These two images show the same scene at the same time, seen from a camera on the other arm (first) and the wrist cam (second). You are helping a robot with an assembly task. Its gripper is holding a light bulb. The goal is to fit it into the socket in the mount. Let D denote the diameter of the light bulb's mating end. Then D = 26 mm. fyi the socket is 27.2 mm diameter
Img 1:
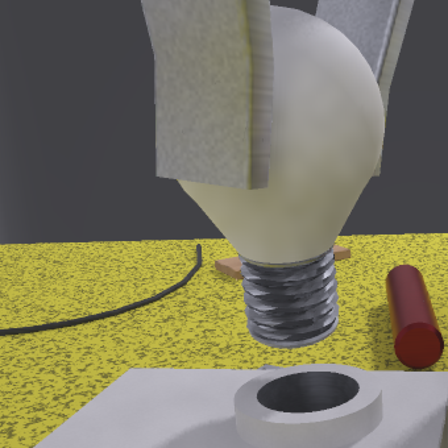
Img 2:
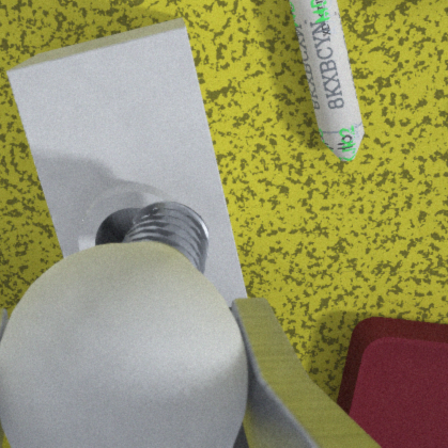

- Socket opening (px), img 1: x=308, y=390
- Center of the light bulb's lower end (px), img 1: x=294, y=326
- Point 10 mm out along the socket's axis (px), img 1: x=305, y=355
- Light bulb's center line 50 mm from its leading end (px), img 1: x=277, y=155
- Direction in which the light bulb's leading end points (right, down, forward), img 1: [0.01, 0.89, 0.45]
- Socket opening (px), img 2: x=134, y=244
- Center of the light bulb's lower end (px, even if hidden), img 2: x=170, y=235
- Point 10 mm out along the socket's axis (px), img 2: x=132, y=257
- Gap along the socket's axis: 13.2 mm
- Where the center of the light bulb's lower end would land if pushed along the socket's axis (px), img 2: x=170, y=218
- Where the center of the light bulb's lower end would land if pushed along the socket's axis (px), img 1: x=297, y=370
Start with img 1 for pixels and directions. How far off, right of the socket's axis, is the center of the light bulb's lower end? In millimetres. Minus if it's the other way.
-2.5
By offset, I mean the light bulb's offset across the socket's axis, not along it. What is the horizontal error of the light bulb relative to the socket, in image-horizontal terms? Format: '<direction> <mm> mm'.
left 2.5 mm
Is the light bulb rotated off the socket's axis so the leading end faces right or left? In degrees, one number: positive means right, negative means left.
1
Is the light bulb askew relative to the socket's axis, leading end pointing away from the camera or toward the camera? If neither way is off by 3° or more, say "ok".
Away
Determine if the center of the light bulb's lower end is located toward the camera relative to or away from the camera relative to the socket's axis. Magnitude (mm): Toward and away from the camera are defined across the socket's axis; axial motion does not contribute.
Away, 15.7 mm
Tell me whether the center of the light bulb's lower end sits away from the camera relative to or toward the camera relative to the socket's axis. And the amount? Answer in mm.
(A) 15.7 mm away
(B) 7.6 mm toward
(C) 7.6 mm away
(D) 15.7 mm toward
A
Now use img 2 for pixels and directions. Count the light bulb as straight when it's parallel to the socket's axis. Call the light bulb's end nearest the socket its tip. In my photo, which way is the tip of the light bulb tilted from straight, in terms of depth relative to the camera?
Toward the camera
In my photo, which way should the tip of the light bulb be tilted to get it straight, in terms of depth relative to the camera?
Away from the camera
